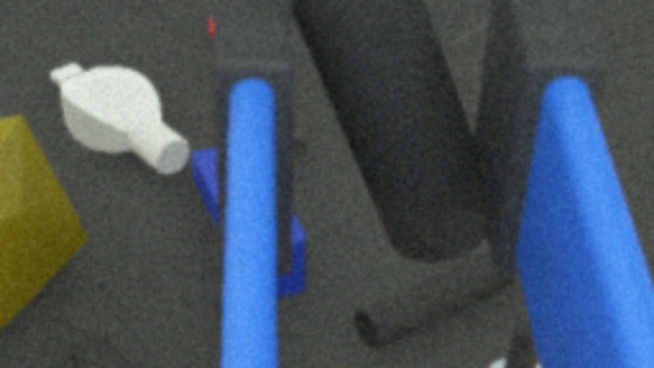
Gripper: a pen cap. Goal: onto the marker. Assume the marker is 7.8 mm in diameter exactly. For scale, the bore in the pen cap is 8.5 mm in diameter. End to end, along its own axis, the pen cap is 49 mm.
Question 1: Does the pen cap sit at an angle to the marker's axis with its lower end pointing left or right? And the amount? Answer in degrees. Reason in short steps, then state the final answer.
Lower end at (444, 224)
20 mm back along its center line: (387, 79)
If it were straight, that would be at (459, 64)
The difference has a component of 68.8 px left
At about 10.19 px/mm, that's 68.8 / 10.19 = 6.8 mm
Its rear end leans asin(6.8 / 20) = 20° that way, so its lower end points right
Answer: right, 20°
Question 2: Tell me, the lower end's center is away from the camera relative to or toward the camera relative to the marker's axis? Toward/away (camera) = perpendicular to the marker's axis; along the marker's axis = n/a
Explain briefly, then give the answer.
Lower end at (444, 224), marker at (526, 329)
Gap along the axis ≈ 11.8 mm
Pushed straight on, it lands at (436, 306)
Its miss has a component of 9.2 px away from the camera
Scale that way ≈ 5.96 px/mm
Offset = 9.2 / 5.96 = 1.5 mm
Answer: away
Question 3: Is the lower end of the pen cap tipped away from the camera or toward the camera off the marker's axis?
away
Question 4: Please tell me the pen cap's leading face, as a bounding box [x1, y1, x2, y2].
[390, 186, 499, 264]
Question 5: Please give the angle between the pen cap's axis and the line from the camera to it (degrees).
50°
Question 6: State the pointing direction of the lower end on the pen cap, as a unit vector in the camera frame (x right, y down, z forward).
[0.37, 0.75, 0.54]
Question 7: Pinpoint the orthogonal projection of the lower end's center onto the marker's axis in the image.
(538, 245)
